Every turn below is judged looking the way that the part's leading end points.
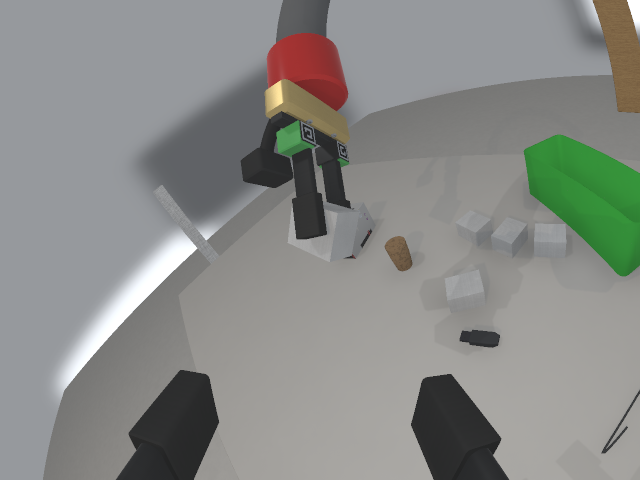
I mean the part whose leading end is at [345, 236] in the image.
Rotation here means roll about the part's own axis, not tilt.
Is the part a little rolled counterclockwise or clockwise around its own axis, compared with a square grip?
clockwise
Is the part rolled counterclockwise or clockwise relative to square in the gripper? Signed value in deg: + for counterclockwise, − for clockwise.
-9.4
